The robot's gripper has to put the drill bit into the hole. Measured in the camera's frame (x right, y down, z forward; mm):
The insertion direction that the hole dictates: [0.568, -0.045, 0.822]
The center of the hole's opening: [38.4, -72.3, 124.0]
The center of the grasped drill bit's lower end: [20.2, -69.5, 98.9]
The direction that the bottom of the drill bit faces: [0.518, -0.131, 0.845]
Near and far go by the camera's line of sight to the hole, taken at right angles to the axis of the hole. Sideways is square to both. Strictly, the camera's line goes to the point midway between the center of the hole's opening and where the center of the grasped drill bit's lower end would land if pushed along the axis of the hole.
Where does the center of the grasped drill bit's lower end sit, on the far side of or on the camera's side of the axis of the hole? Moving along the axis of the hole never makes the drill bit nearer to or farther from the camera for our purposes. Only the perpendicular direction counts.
camera's side
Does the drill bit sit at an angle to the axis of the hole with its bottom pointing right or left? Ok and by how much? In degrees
left, 0.2 degrees
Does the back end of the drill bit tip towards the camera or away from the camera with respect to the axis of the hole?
towards
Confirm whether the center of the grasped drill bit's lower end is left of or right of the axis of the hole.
left
